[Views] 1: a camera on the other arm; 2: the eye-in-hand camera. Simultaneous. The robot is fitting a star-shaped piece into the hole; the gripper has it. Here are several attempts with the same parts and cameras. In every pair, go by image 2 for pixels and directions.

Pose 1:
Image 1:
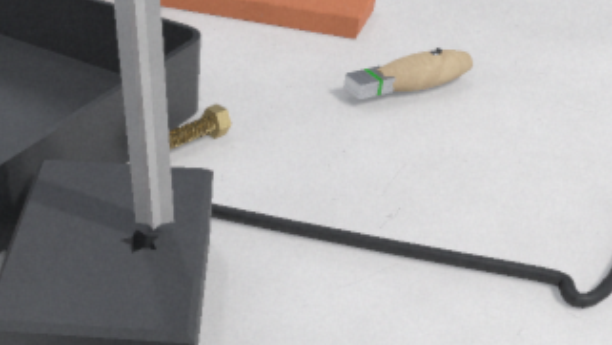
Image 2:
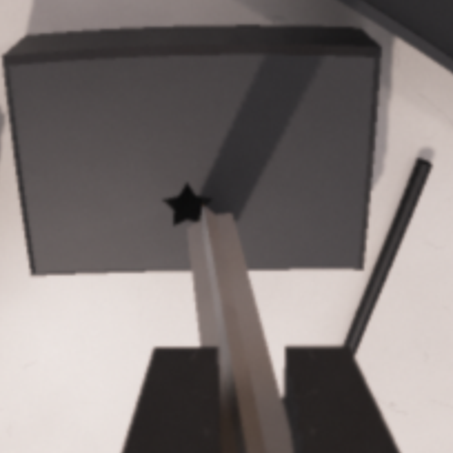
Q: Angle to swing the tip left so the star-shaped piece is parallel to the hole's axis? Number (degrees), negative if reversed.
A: -3
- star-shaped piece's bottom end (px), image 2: (211, 226)

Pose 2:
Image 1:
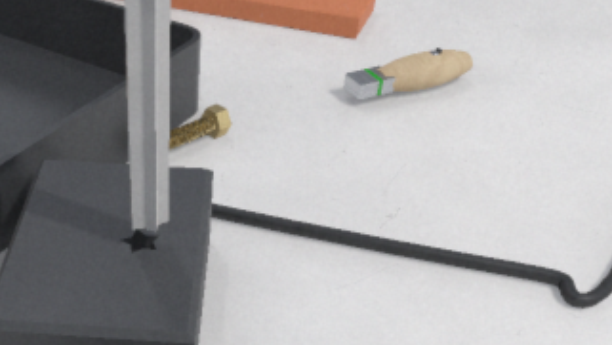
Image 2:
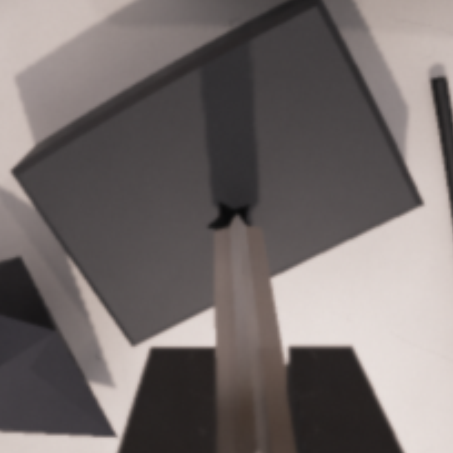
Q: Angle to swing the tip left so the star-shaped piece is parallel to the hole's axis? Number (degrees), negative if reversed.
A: -2
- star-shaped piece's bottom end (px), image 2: (238, 236)

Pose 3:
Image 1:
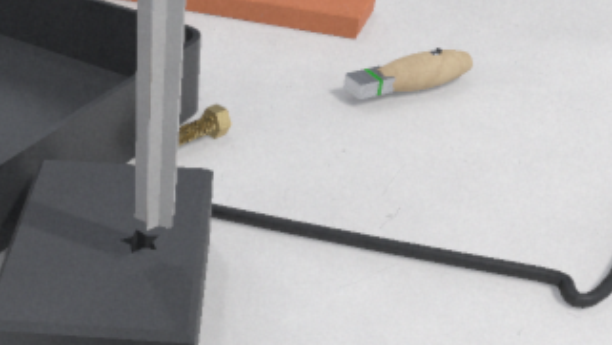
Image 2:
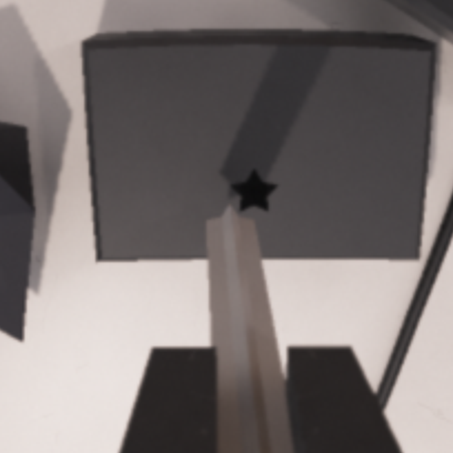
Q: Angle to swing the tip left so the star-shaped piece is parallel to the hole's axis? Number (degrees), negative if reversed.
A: -1
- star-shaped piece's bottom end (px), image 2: (230, 226)

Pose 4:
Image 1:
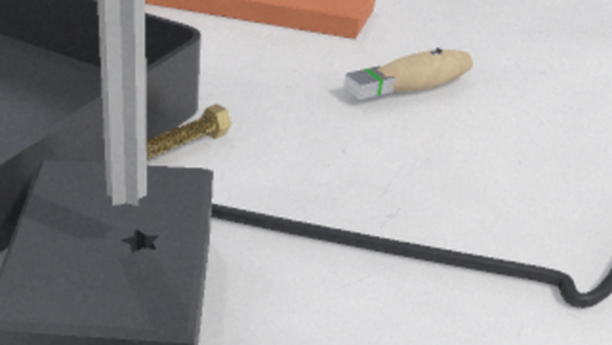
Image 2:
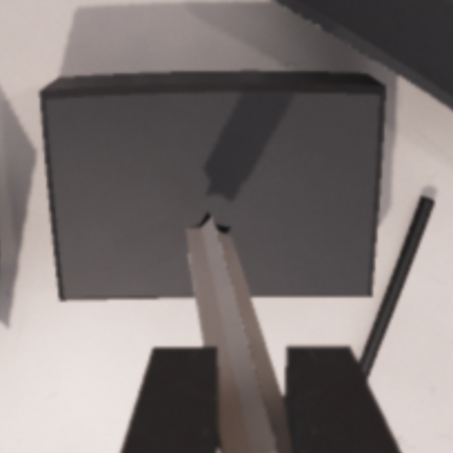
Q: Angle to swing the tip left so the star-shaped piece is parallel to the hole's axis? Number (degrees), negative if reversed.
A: -5
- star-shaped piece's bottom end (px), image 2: (206, 239)

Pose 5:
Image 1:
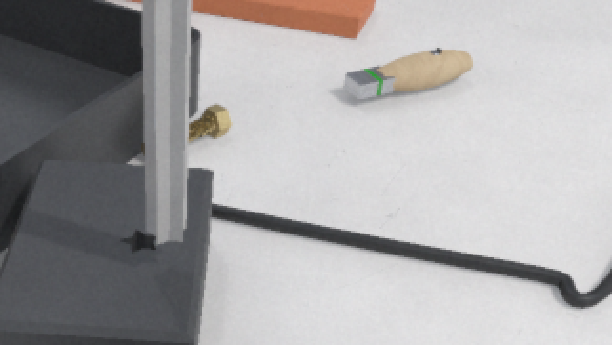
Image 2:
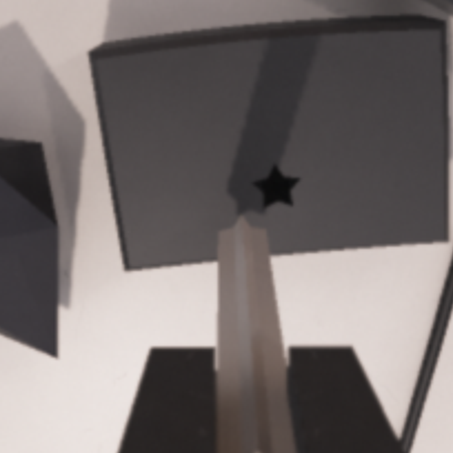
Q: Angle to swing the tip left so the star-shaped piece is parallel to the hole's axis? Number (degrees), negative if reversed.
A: 1
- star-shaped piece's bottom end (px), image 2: (242, 237)
